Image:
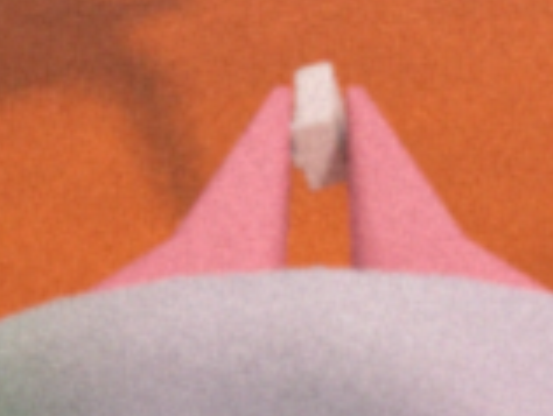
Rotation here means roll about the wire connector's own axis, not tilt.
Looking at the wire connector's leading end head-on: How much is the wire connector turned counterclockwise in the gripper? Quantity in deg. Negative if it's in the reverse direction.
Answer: -17
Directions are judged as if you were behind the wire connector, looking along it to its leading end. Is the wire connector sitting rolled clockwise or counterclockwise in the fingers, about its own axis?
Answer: counterclockwise
